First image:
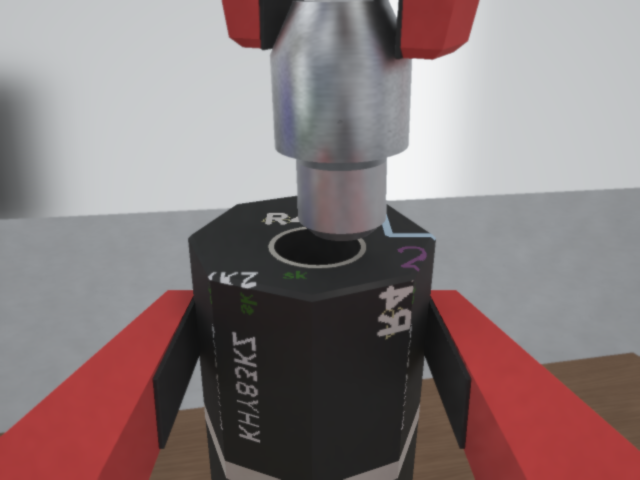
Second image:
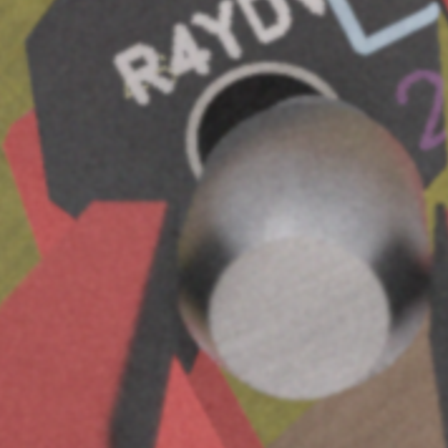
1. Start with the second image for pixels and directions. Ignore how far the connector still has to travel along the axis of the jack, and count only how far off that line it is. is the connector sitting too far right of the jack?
yes

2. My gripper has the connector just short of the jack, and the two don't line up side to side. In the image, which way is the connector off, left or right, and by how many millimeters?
Right, 4.6 mm

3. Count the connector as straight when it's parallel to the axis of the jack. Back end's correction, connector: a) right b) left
a

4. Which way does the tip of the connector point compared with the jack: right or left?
Right
